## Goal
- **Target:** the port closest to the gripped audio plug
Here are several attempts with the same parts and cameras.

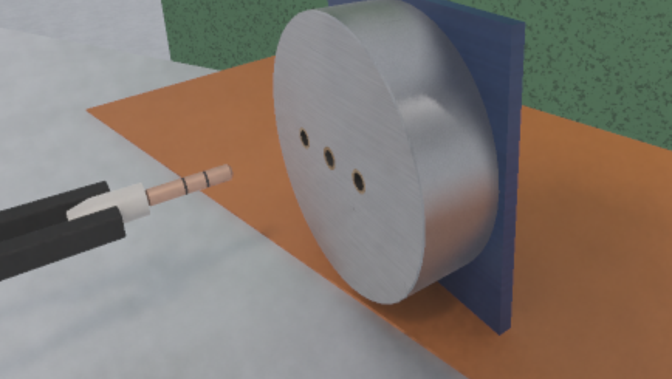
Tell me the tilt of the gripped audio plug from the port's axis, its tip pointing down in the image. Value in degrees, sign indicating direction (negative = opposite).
0
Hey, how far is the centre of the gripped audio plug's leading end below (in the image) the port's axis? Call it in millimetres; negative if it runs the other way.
4
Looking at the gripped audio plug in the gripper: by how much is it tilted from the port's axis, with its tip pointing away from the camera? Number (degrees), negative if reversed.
-2
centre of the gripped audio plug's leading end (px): (231,171)
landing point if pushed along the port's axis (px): (305,147)

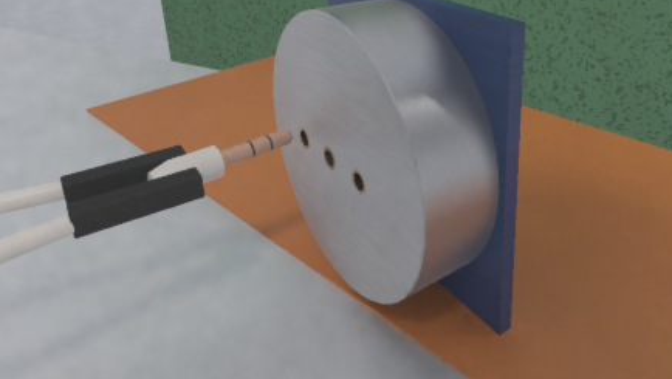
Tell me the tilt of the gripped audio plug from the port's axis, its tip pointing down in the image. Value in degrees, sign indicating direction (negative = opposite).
-3
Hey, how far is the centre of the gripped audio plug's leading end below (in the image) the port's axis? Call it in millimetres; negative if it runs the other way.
-3
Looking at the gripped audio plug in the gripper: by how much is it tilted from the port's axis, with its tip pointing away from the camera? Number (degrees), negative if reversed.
5
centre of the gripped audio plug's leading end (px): (289,135)
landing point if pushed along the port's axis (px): (302,131)

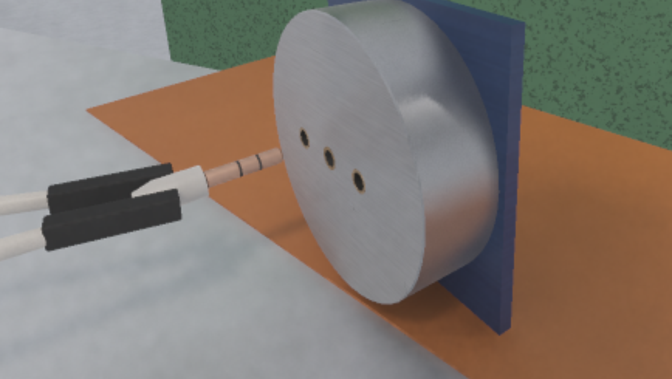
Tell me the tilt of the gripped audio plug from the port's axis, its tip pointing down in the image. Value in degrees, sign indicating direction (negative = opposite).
-1
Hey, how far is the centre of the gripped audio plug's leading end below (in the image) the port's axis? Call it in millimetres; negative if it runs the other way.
3
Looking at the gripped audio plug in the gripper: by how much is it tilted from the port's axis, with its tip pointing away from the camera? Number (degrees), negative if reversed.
-3
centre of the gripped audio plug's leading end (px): (281,154)
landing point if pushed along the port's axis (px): (308,145)

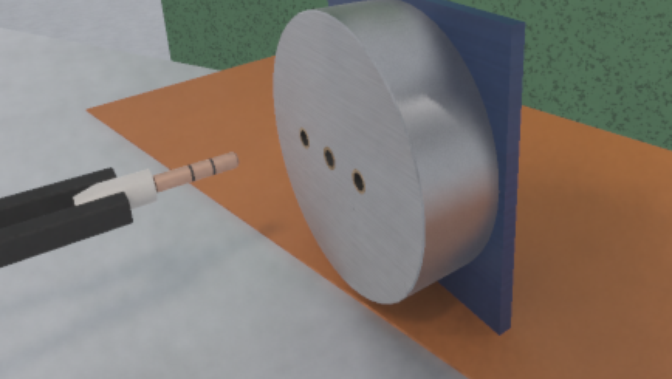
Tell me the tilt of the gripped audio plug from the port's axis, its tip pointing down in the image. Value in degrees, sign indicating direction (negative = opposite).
0
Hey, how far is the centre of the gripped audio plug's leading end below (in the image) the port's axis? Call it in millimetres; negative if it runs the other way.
0
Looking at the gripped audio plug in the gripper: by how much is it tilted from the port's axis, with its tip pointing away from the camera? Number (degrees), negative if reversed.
0
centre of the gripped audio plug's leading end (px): (236,159)
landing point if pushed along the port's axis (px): (304,138)

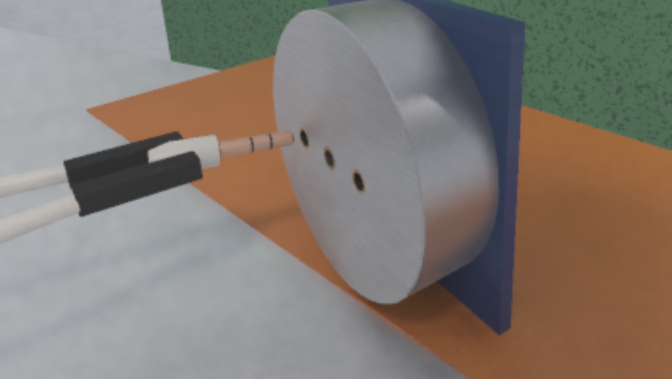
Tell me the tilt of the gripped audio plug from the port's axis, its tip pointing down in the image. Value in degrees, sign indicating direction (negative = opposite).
7
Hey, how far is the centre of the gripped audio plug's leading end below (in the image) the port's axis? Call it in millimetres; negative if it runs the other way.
-2
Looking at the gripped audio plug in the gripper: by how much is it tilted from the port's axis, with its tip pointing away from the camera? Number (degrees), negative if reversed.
-3
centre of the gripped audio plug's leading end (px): (292,137)
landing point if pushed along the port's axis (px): (300,135)

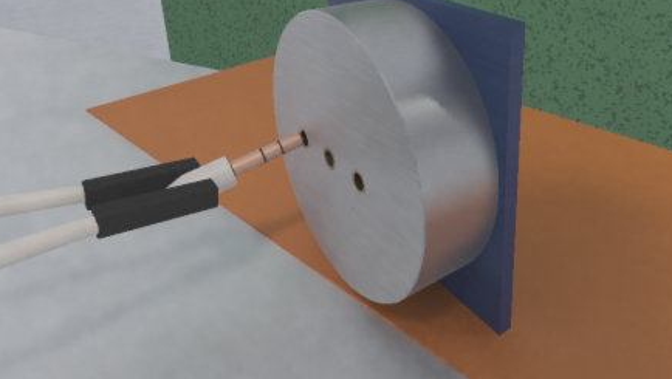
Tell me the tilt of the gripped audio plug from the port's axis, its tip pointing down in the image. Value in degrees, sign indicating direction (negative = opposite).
-8
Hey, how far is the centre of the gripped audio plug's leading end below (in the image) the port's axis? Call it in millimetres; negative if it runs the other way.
0
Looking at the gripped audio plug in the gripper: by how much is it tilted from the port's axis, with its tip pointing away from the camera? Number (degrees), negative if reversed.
-8
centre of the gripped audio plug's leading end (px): (301,137)
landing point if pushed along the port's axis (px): (302,137)

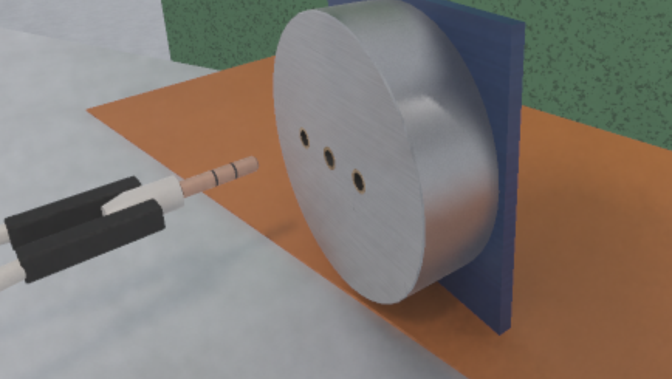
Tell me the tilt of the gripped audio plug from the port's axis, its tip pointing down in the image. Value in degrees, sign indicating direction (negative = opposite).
-2
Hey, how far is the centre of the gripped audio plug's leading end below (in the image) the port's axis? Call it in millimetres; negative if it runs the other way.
4
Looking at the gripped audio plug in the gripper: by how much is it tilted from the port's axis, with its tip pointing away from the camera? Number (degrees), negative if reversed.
5
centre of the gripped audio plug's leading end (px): (256,162)
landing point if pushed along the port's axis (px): (306,146)

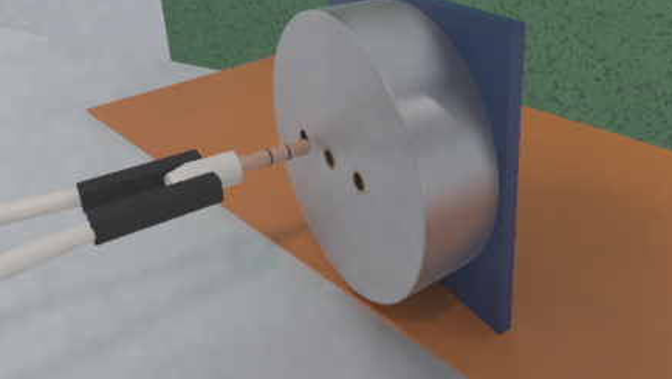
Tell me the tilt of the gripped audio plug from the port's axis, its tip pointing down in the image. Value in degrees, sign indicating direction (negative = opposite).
2
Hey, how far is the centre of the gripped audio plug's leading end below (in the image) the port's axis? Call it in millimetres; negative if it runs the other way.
3
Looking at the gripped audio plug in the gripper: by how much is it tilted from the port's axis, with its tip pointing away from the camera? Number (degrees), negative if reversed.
6
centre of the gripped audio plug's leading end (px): (307,146)
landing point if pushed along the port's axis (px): (311,144)
